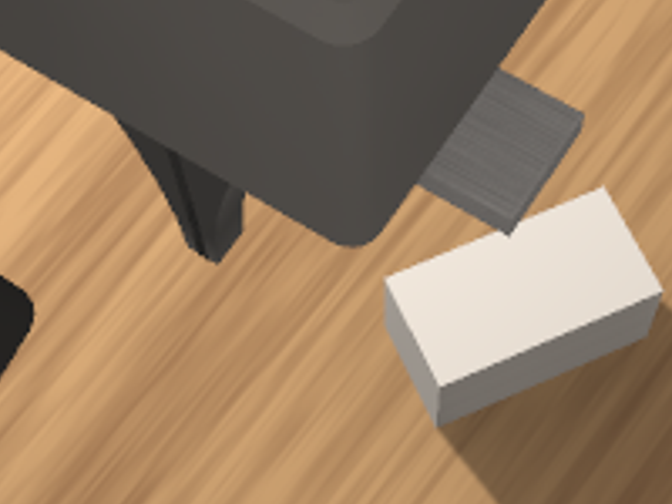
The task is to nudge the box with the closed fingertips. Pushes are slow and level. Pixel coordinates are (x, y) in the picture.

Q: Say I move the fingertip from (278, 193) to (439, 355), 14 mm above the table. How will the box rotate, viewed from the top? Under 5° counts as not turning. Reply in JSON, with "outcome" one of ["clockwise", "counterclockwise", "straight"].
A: {"outcome": "counterclockwise"}
